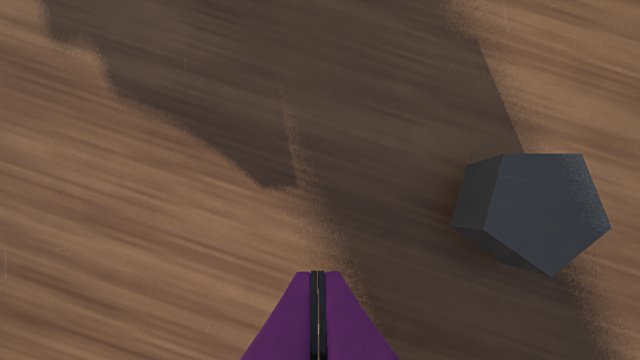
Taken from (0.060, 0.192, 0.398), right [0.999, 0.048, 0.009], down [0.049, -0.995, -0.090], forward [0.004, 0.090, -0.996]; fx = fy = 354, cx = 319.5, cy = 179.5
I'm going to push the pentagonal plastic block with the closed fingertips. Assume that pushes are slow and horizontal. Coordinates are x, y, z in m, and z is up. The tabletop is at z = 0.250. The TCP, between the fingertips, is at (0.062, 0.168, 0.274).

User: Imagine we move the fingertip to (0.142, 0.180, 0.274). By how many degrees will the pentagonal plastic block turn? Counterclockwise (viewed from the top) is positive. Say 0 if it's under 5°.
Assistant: 30

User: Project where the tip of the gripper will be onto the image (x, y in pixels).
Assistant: (550, 257)

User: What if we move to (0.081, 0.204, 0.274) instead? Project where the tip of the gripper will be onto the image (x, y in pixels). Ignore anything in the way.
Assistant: (376, 178)

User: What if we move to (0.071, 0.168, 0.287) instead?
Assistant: (347, 291)

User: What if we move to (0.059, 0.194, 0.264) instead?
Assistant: (314, 204)
